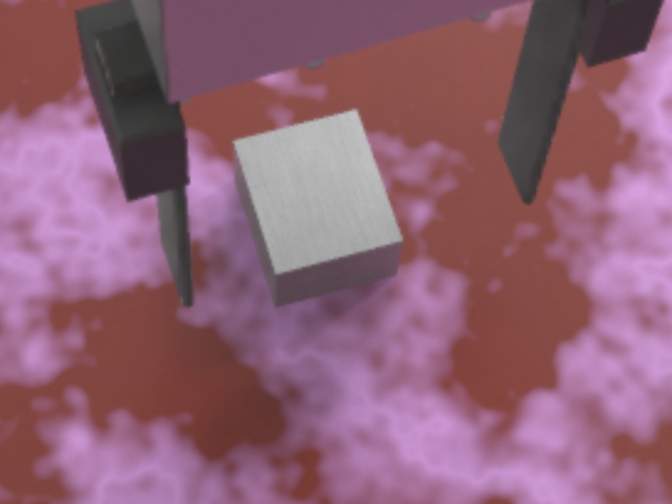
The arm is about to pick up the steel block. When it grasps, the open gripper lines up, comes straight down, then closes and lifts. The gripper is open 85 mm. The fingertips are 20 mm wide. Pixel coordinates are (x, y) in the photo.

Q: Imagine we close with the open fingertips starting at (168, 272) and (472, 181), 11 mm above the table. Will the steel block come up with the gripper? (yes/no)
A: yes
